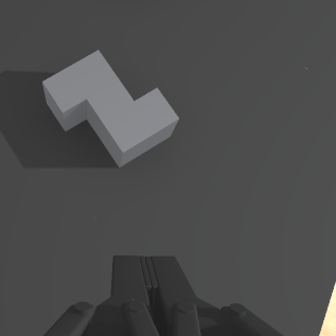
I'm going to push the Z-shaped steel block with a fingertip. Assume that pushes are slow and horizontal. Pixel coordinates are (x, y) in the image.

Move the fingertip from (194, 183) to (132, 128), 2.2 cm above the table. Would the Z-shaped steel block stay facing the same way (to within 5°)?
Yes
